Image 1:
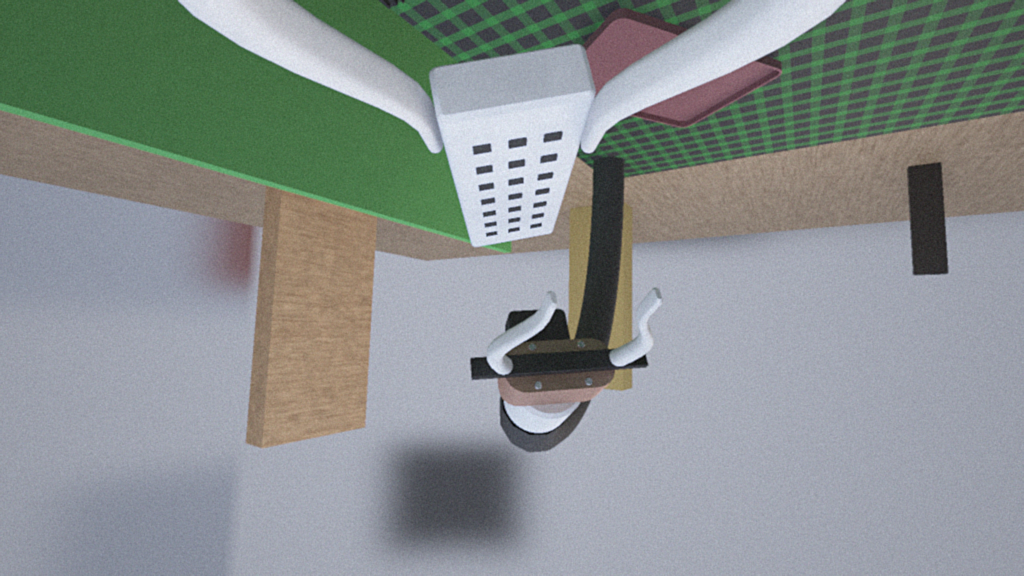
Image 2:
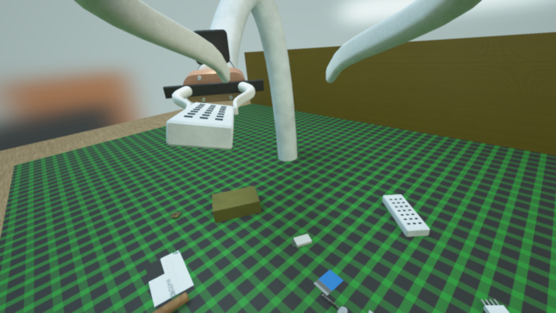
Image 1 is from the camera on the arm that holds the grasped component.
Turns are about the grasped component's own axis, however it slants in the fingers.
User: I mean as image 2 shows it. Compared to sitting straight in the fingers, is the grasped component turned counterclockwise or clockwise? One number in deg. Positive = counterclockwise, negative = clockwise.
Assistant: -11

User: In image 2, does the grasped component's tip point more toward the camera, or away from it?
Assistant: Toward

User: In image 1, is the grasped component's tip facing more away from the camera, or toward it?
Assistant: Away
